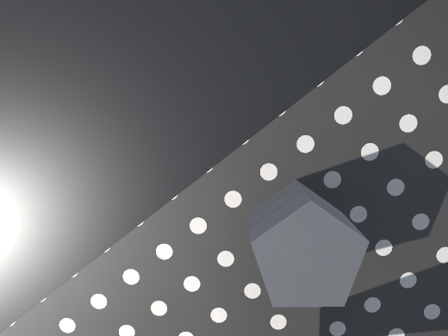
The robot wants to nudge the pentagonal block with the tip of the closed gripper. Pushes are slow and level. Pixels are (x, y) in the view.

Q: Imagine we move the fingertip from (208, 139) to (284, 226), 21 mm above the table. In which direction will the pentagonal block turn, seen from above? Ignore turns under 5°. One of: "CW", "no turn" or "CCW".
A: no turn
